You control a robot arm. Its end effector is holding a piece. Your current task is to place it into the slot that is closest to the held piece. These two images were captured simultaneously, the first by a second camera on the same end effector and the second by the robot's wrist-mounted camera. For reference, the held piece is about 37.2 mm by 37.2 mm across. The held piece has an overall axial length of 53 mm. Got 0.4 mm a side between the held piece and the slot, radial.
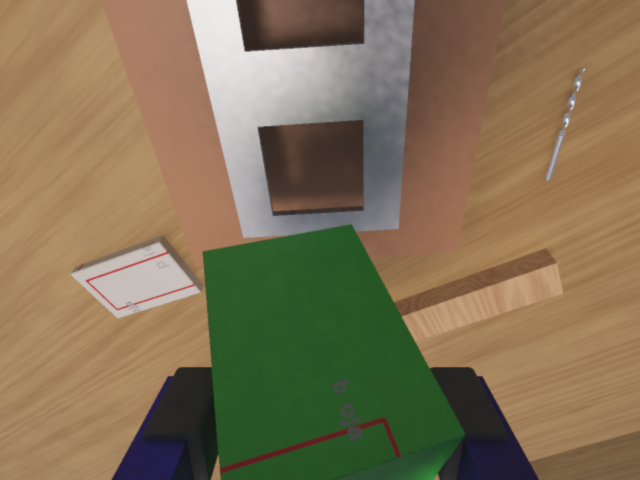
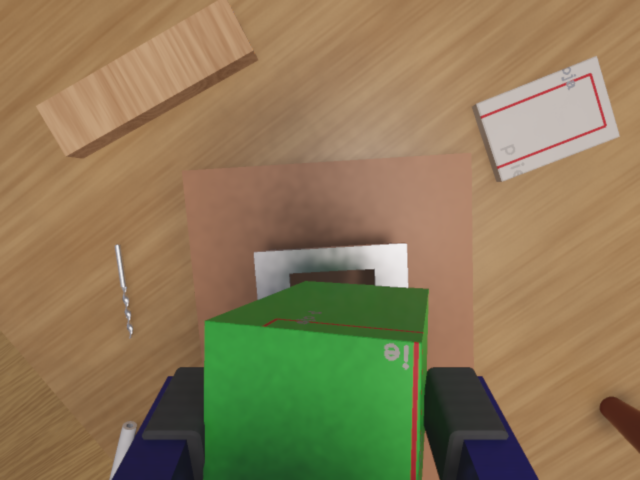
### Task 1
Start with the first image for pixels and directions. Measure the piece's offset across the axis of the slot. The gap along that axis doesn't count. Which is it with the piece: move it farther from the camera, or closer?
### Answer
Move it closer to the camera, 8.6 mm.
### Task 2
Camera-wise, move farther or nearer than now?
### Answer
Nearer
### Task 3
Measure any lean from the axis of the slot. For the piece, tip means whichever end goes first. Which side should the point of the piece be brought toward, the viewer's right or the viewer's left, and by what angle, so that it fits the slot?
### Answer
The viewer's right, 16°
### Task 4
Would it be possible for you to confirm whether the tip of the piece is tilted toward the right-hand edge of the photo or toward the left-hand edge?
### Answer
It is tilted toward the left-hand edge.
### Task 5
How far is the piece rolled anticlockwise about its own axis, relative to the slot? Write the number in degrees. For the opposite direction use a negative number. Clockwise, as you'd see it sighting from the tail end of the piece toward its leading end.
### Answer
-4
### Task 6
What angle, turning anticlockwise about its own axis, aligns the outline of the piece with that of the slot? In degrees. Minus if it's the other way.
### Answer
4
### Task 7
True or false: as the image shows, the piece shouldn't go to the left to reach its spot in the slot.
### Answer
True
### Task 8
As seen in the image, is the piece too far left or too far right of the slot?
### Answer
Too far left
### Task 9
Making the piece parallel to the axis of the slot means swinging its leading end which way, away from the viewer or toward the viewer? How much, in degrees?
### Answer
away, 5°
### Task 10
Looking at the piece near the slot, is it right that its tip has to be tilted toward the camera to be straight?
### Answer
No
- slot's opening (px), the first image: x=314, y=171
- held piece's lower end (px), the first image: x=284, y=286
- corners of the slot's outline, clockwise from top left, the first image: x=257, y=126, x=364, y=119, x=364, y=210, x=272, y=216
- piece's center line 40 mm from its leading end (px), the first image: x=325, y=431
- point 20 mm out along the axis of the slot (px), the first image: x=314, y=198
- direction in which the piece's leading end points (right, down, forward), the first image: [-0.29, -0.65, 0.71]
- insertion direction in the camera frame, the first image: [-0.02, -0.60, 0.80]
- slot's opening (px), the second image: x=334, y=312
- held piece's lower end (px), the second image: x=363, y=346
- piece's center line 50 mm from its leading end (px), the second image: x=308, y=433
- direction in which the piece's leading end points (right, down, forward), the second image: [0.29, -0.02, 0.96]
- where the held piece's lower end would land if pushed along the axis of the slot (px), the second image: x=352, y=295
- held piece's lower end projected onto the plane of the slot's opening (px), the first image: x=294, y=190
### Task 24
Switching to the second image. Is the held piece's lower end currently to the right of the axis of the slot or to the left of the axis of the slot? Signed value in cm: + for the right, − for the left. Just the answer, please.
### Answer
0.90
